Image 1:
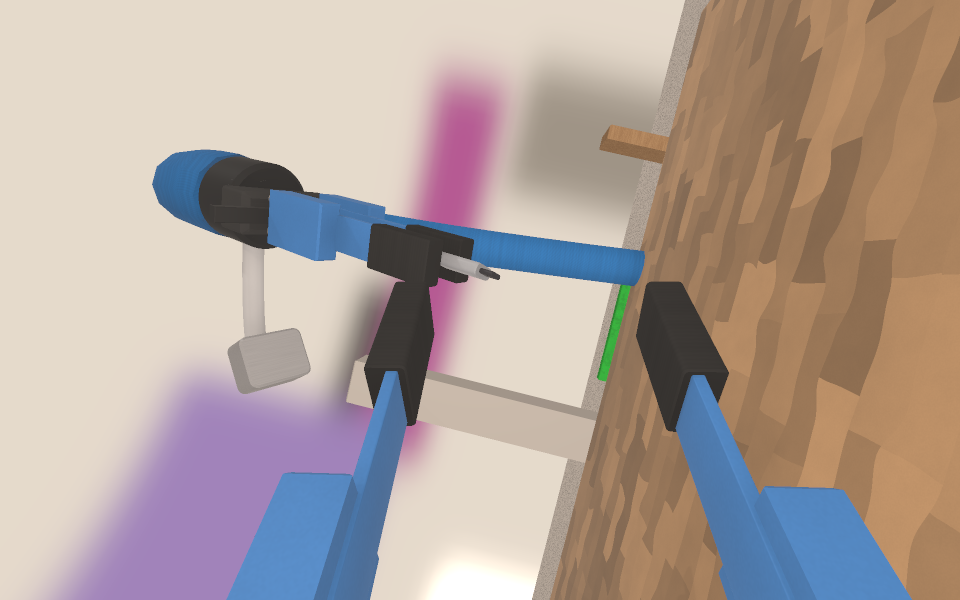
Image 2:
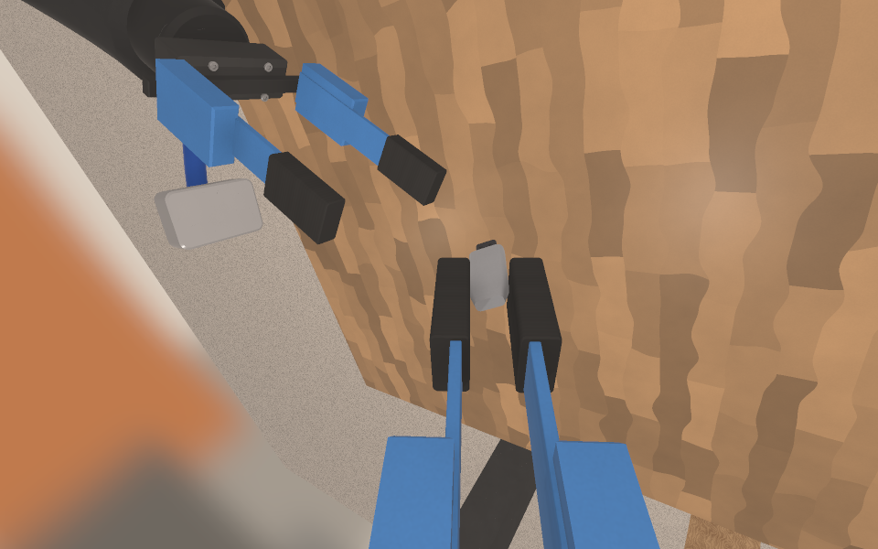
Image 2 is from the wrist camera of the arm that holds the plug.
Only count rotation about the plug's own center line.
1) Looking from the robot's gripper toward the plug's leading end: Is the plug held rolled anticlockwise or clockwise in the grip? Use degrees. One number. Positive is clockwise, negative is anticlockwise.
-20
